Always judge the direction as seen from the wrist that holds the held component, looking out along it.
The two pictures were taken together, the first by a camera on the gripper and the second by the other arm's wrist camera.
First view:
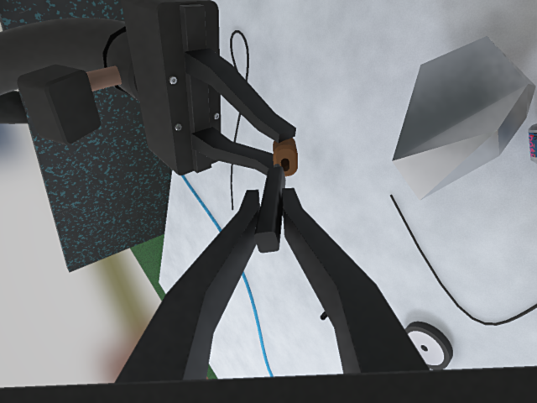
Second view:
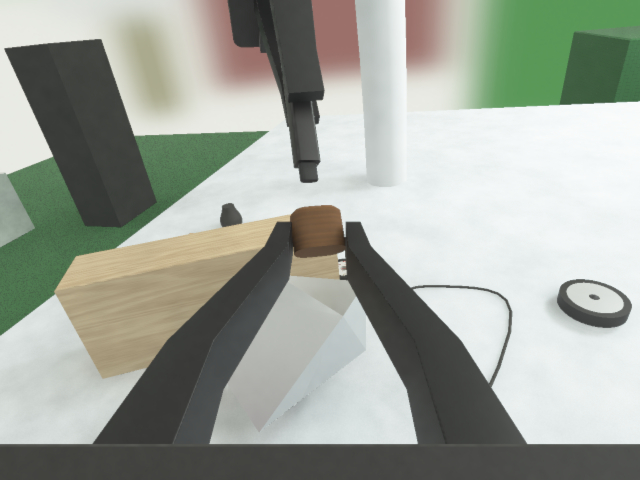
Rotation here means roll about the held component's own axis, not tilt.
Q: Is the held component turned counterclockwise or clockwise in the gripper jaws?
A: counterclockwise
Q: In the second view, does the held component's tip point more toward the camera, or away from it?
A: toward
